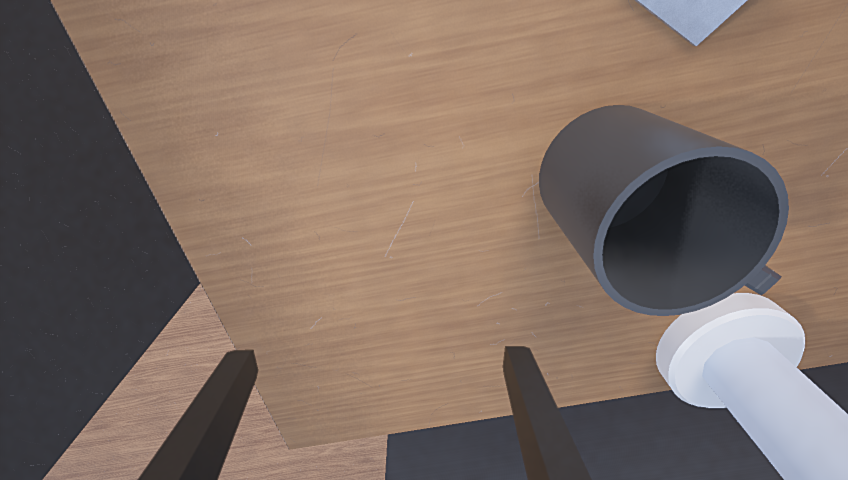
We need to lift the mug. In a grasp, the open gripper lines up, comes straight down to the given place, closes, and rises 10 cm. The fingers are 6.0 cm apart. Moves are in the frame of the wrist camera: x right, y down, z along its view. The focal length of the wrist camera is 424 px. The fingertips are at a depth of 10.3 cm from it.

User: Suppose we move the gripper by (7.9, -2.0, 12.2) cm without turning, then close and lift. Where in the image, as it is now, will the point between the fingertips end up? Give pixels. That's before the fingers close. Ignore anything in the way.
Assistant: (553, 255)

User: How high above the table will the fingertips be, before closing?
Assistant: 3.7 cm

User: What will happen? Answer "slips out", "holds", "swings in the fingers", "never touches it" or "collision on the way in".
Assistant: collision on the way in

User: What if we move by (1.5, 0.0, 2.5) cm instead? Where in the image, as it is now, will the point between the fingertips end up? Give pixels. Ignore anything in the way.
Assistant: (438, 335)

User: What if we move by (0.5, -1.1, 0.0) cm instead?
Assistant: (400, 310)

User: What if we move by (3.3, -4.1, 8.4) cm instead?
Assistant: (474, 211)

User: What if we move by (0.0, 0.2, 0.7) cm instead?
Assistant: (383, 358)

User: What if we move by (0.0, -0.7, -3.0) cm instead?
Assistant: (363, 365)
